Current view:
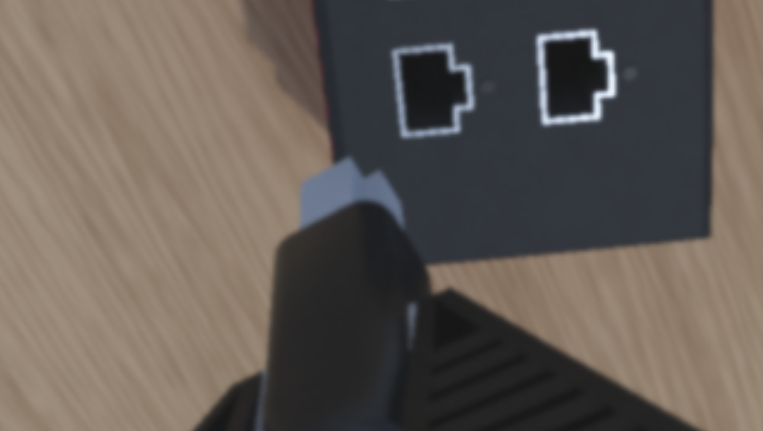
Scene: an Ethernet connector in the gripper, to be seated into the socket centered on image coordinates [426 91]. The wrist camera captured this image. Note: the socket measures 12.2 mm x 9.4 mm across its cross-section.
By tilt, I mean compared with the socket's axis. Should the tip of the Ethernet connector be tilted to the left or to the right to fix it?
The tip should be tilted to the right.
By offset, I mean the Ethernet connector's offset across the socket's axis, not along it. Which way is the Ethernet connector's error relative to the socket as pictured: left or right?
Left
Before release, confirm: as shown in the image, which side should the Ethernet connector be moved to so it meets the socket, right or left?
Right
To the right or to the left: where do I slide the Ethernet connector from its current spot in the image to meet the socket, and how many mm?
To the right, 10 mm
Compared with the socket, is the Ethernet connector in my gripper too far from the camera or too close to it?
It's too far from the camera.
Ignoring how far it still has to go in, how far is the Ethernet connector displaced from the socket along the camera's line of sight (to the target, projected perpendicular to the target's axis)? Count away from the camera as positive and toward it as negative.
+3 mm
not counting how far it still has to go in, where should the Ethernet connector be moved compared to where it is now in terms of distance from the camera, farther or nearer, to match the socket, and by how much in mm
nearer, 3 mm
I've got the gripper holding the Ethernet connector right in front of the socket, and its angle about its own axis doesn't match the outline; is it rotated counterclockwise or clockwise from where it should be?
It's rotated 23° counterclockwise from where it should be.
